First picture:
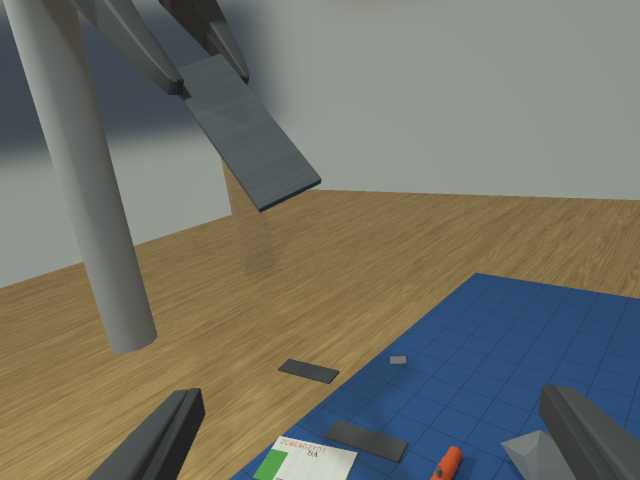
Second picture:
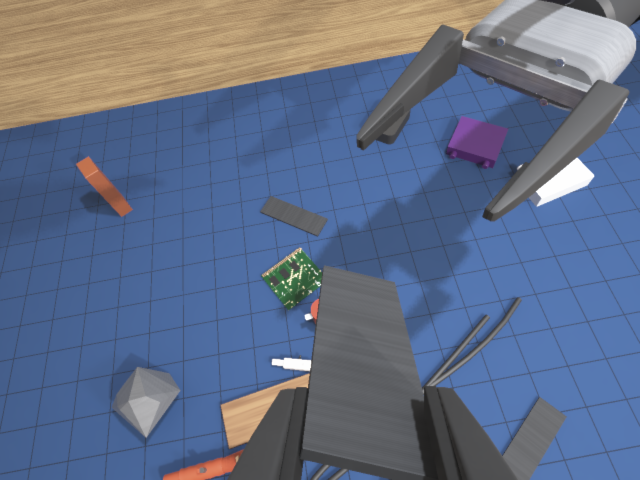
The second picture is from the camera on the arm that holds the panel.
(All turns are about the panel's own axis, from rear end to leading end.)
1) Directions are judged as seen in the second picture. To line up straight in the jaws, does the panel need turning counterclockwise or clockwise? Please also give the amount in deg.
Counterclockwise, 17 degrees
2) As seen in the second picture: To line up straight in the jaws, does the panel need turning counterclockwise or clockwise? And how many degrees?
Counterclockwise, 17 degrees
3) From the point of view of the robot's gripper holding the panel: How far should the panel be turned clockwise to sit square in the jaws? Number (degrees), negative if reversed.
-17
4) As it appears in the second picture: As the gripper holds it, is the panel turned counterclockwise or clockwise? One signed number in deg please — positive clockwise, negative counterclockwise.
17
